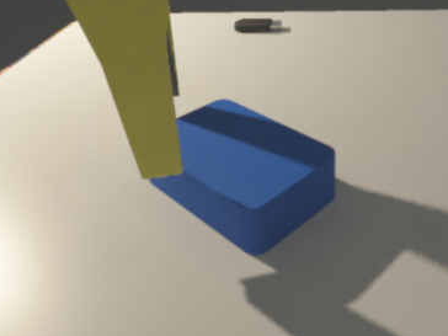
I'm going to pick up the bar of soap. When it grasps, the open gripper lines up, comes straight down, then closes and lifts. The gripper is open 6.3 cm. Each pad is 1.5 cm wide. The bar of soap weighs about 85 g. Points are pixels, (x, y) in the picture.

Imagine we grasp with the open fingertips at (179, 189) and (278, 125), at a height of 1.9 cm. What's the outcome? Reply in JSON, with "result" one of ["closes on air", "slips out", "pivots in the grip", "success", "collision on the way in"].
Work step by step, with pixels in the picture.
Way in: clear.
The fingers overlap it by 0.6 cm from their tips.
Width at the pads: 5.4 cm
Once gripped, the pads press on it about 5° from head-on.
Weight: about 85 g
Center of mass: (237, 165), 0.1 cm horizontally from the middle of where it's gripped
The pads can hold that.
Answer: {"result": "success"}
